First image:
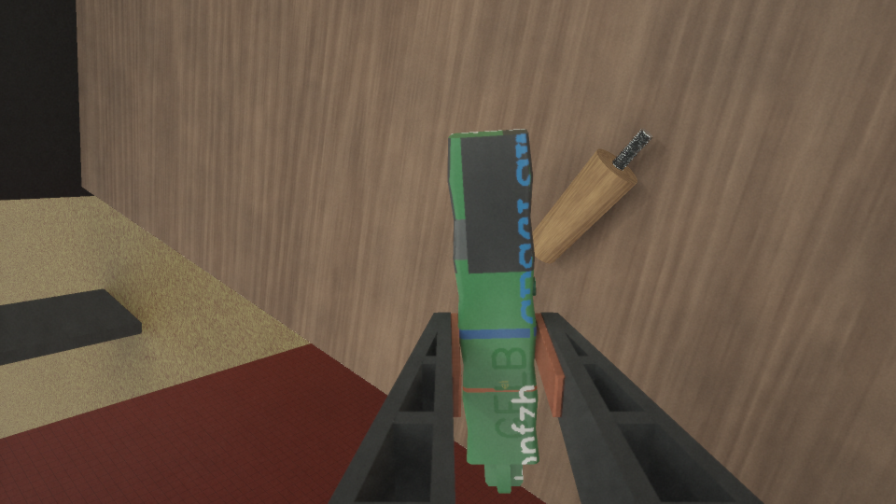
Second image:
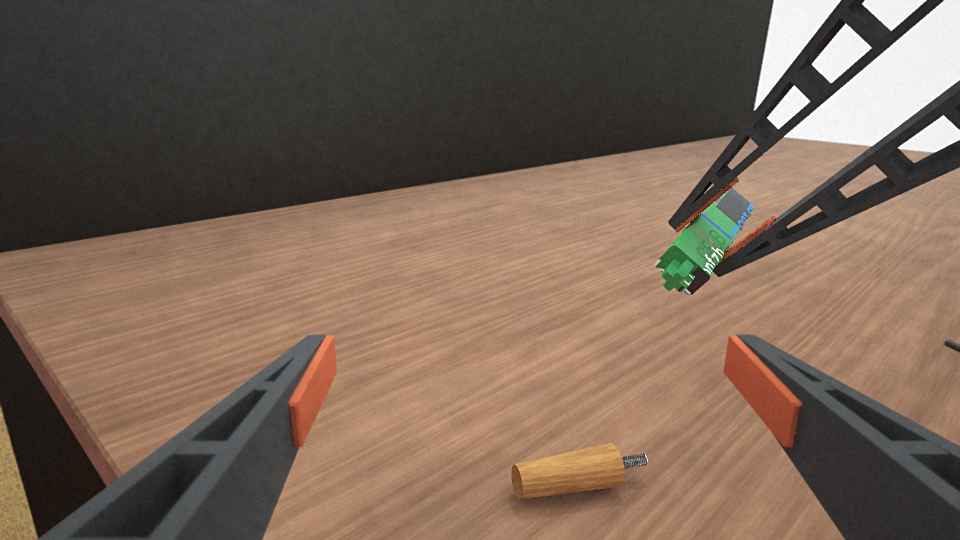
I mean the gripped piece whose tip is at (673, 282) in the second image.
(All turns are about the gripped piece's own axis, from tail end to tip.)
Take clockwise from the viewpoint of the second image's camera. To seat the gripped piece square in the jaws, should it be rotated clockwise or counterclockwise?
Clockwise
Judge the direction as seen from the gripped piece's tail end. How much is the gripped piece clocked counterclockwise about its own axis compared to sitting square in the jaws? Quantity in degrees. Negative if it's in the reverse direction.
-5
